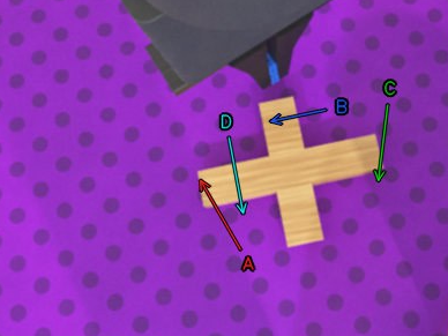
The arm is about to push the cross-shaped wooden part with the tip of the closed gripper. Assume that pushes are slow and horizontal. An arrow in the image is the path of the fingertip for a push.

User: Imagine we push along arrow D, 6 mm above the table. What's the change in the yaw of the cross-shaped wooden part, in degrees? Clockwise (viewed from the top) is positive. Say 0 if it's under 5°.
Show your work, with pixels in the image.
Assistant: The push goes from (228, 137) to (243, 213).
In the image, it goes mostly down.
The center of mass is at (290, 171).
The push's line passes left of the center of mass.
Pushing down, left of the center of mass, turns it counterclockwise.
Answer: -35
